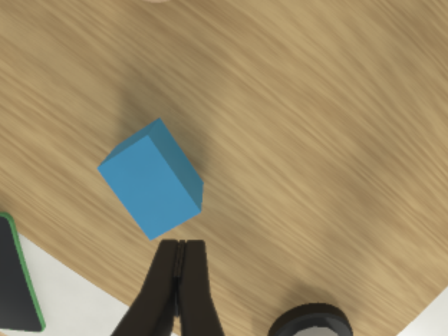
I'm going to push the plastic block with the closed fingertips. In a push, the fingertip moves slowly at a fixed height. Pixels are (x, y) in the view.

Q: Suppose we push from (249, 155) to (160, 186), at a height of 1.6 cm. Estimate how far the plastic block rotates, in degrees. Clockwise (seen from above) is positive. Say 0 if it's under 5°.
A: 48

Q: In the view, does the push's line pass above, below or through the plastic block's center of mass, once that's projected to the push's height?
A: Below it

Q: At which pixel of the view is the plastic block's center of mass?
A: (154, 176)

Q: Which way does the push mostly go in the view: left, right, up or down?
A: left
